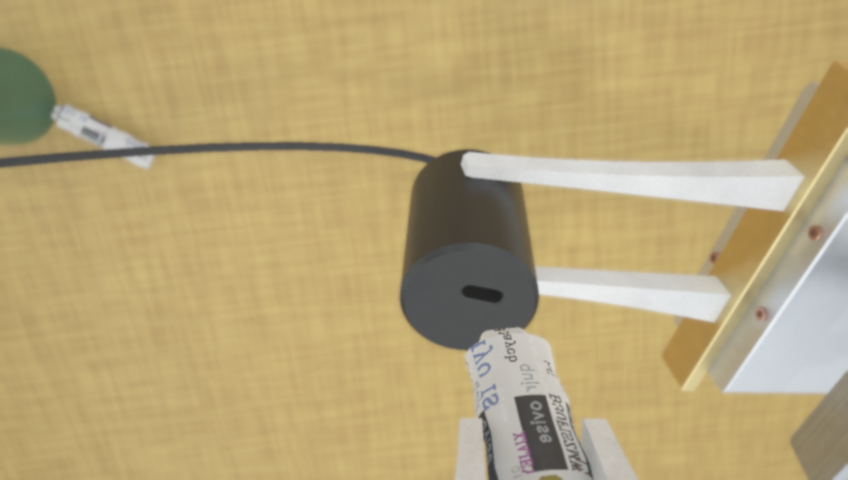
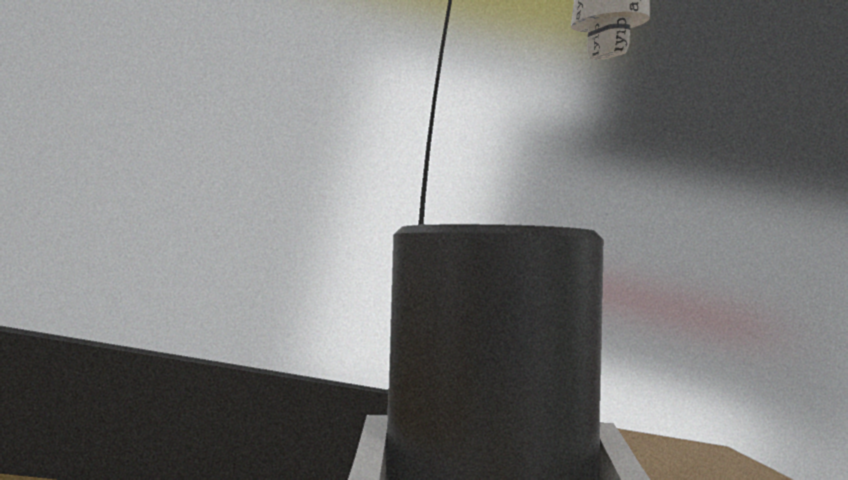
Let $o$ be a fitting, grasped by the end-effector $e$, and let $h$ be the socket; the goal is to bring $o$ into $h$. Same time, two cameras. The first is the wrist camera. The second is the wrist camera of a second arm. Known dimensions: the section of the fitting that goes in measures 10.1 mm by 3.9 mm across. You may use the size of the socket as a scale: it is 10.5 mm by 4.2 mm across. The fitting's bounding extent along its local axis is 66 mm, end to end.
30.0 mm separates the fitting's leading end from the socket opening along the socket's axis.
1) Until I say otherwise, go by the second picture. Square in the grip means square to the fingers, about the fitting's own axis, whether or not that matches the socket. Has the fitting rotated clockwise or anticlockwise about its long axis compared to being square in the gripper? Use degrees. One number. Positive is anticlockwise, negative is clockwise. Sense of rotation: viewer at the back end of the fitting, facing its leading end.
0

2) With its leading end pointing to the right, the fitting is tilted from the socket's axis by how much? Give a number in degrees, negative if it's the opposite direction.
-2

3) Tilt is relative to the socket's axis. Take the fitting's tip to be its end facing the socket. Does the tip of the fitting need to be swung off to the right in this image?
Yes.

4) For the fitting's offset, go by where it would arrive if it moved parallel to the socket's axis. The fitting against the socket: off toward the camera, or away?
away

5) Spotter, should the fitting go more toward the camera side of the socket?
Yes

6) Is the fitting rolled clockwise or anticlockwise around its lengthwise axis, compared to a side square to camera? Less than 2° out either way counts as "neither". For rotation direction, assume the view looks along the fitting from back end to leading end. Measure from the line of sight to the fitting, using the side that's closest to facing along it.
anticlockwise

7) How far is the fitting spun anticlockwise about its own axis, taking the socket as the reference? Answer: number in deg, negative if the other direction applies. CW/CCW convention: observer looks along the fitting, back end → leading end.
15

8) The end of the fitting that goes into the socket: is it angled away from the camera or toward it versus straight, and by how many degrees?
Away from the camera, 8°

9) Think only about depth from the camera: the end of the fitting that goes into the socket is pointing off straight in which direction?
Away from the camera
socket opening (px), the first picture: [482, 295]
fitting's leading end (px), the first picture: [502, 335]
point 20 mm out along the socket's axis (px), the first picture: [485, 351]
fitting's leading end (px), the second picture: [606, 55]
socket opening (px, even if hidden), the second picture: [518, 229]
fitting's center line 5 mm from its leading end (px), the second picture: [608, 25]
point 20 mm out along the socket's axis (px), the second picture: [521, 111]
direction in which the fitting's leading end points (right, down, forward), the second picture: [-0.03, 0.99, 0.10]
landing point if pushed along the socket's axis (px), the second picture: [603, 231]
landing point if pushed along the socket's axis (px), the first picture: [495, 249]

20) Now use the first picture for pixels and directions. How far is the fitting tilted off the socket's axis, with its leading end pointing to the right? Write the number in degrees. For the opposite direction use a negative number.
-7

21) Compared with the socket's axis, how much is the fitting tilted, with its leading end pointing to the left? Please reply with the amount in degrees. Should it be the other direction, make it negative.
7

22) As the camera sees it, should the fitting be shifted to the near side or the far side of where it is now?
the far side

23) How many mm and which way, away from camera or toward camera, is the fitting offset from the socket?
13.9 mm toward the camera.
